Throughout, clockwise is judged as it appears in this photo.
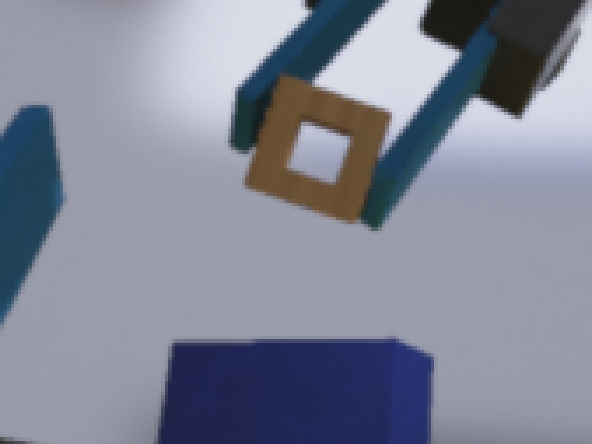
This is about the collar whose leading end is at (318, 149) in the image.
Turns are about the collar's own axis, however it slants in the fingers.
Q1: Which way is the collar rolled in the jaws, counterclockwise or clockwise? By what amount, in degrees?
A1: 11° counterclockwise
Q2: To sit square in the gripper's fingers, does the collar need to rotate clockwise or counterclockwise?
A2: clockwise
